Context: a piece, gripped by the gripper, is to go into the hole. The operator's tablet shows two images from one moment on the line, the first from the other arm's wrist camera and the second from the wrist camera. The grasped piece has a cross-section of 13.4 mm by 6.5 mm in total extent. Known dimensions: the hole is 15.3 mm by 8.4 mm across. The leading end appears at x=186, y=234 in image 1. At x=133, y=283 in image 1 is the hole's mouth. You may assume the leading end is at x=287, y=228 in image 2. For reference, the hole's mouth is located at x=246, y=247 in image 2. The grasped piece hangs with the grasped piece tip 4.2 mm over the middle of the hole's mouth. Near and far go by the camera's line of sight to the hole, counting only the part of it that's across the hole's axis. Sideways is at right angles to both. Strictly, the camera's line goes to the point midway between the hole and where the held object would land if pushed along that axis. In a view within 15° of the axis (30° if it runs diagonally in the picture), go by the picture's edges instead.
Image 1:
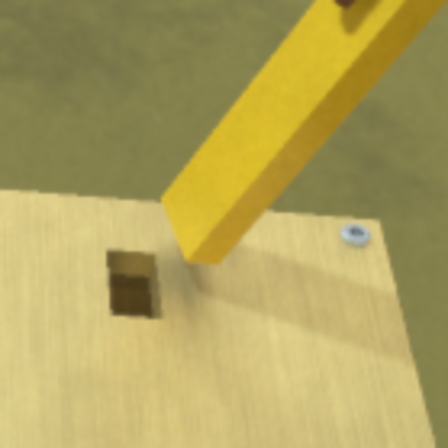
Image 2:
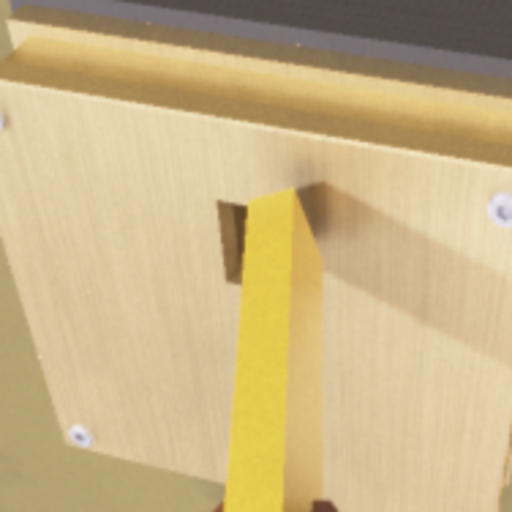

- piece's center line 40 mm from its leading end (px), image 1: x=331, y=58
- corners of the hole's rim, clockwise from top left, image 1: x=105, y=249, x=155, y=253, x=163, y=319, x=110, y=315
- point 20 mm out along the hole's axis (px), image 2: x=194, y=332
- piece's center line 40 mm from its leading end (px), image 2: x=278, y=445
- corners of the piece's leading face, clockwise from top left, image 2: x=256, y=199, x=290, y=190, x=316, y=256, x=284, y=264
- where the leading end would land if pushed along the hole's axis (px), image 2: x=297, y=211
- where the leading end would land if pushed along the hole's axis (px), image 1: x=181, y=253
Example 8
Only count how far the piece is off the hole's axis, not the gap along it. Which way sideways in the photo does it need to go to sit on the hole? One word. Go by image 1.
left
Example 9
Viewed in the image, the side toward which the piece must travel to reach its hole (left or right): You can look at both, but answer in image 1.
Left
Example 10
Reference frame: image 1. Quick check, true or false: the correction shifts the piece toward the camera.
True
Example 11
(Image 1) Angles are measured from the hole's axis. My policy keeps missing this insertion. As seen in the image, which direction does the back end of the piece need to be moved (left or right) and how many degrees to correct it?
Left, 18 degrees
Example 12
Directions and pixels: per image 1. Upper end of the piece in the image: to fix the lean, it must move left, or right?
left
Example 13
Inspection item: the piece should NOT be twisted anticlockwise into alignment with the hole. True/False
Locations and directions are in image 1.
True
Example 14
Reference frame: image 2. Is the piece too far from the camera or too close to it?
Too close to the camera, by 11.2 mm.
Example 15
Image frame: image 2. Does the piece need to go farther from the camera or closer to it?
Farther from the camera, by 11.2 mm.
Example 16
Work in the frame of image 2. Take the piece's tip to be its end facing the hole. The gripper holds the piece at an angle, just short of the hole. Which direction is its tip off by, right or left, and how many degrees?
Left, 17 degrees
